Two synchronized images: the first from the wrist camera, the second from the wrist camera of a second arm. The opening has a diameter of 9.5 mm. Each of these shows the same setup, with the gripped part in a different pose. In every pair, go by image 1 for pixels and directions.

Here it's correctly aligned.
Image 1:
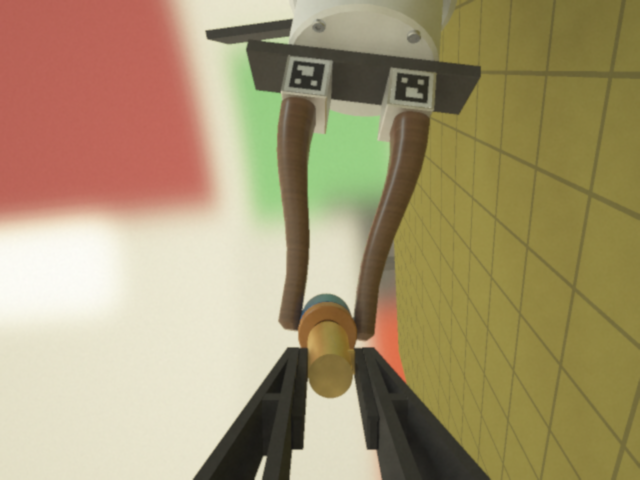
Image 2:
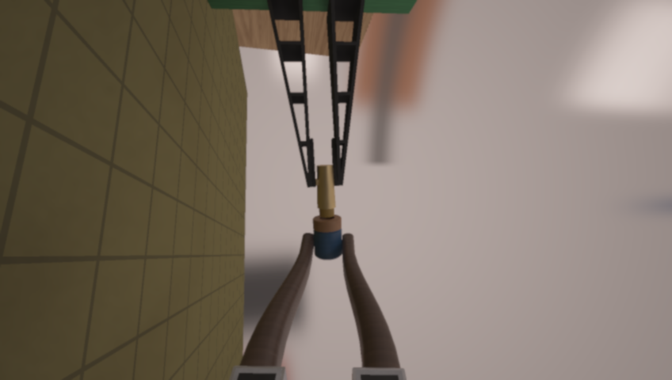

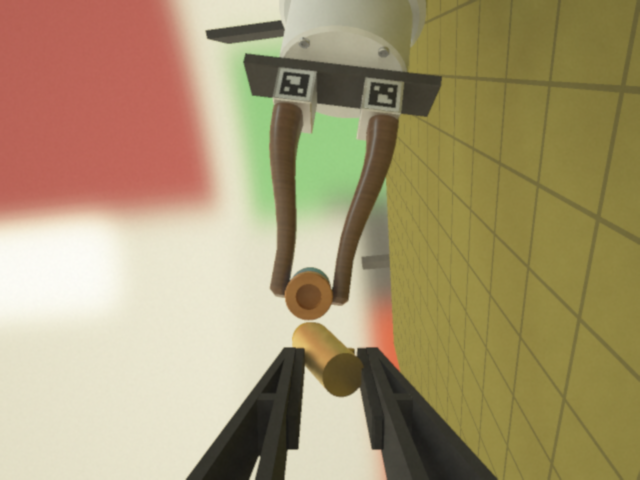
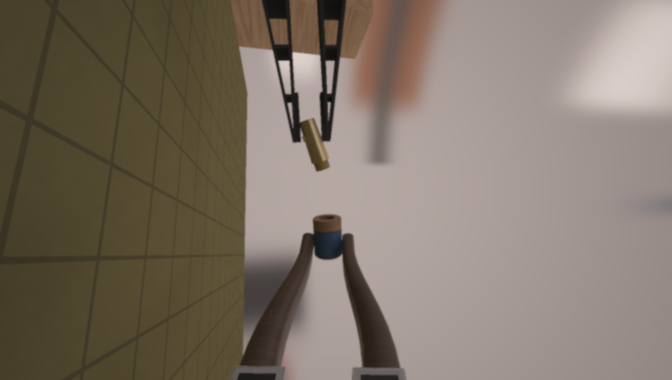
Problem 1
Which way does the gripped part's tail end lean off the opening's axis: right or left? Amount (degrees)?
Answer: Right, 16.4°
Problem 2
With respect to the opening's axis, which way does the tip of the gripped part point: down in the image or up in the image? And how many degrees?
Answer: Down, 0.3°
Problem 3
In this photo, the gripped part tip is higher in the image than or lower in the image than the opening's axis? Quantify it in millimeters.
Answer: Lower, 7 mm
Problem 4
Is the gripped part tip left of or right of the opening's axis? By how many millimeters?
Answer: 0 mm
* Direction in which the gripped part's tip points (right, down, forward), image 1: [-0.28, -0.02, 0.96]

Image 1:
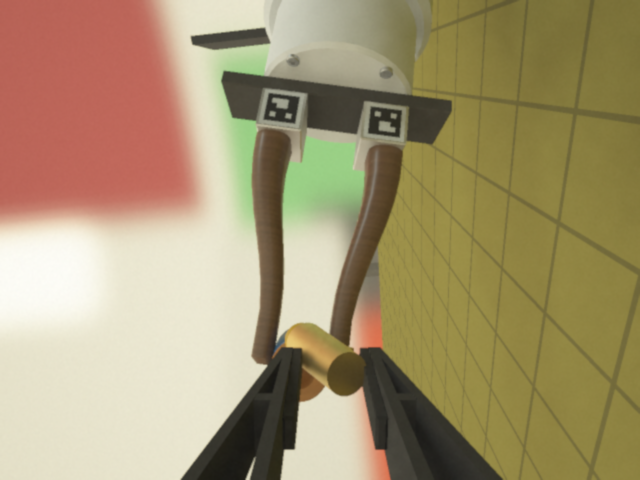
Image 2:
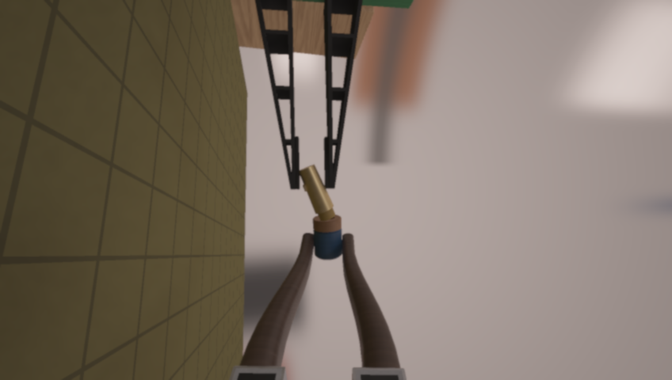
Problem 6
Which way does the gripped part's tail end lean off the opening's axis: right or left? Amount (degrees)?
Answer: Right, 20.3°
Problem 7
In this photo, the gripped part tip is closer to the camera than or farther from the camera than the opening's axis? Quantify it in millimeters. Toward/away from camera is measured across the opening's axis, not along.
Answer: Closer, 11 mm
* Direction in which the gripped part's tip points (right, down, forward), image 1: [-0.38, -0.02, 0.92]

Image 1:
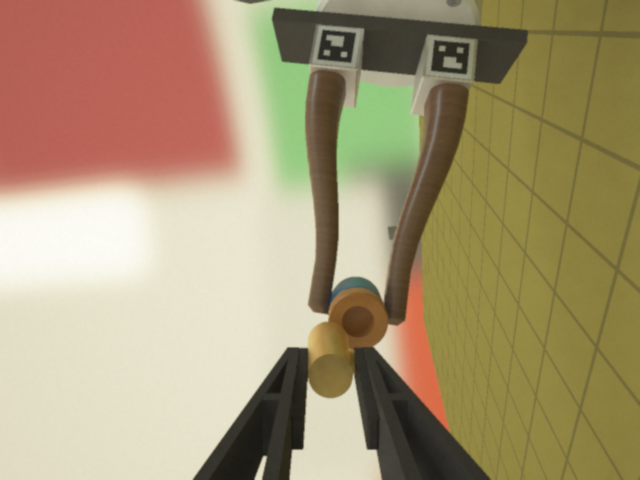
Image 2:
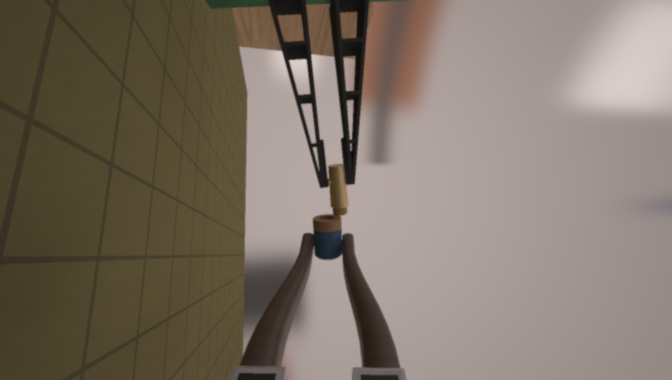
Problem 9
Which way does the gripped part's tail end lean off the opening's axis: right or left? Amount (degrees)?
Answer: Right, 3.6°
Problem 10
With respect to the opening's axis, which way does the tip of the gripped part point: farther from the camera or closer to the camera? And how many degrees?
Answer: Farther, 5.0°
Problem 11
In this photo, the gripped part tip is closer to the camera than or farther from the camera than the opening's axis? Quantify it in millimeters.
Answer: Farther, 4 mm
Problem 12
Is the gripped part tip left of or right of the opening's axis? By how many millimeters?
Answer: Left, 9 mm
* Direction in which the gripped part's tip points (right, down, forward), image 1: [0.00, -0.02, 1.00]

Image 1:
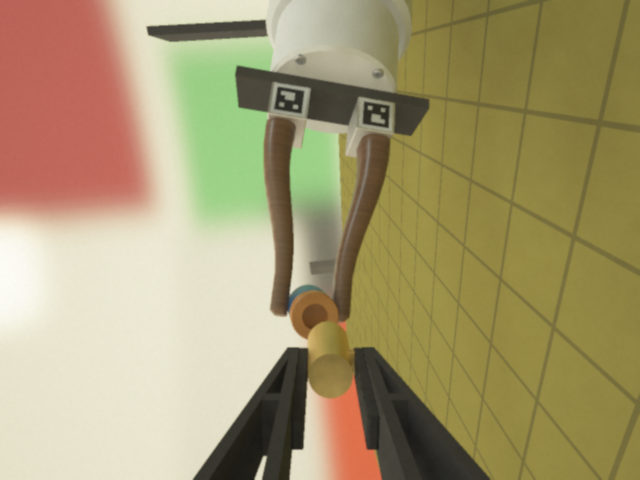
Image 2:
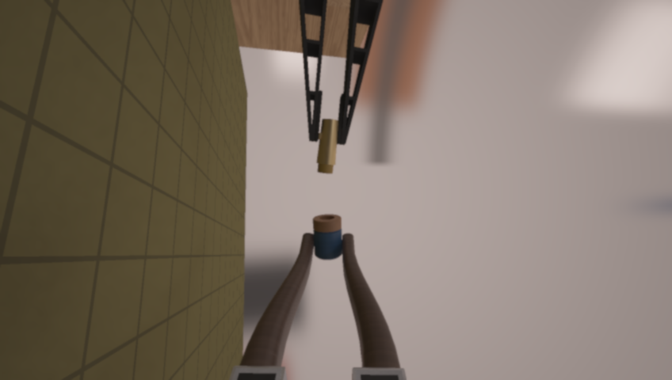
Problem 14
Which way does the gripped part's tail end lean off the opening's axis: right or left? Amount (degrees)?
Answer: Left, 8.2°
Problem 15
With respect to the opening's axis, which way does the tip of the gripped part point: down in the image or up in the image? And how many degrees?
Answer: Up, 0.5°
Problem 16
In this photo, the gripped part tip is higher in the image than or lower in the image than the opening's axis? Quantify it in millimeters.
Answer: 0 mm
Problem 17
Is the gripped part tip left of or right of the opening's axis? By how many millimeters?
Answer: 0 mm
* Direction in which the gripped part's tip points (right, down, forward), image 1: [0.00, -0.02, 1.00]

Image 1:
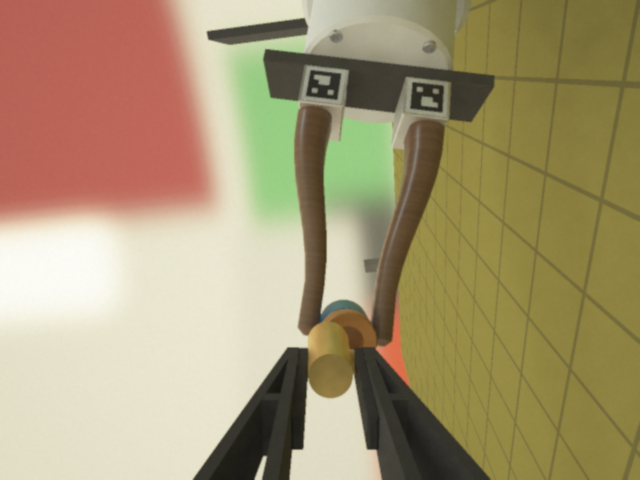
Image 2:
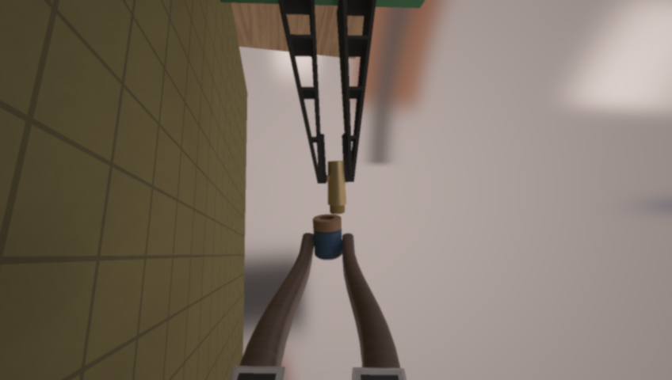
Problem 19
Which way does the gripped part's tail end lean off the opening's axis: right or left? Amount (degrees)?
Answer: 0.0°
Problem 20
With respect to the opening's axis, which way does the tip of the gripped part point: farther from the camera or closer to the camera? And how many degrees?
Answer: 0.0°
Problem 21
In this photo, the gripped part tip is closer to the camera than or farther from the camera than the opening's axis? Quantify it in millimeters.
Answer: Closer, 4 mm
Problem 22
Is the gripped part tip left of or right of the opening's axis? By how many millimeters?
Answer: Left, 6 mm
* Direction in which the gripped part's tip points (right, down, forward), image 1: [0.00, -0.02, 1.00]
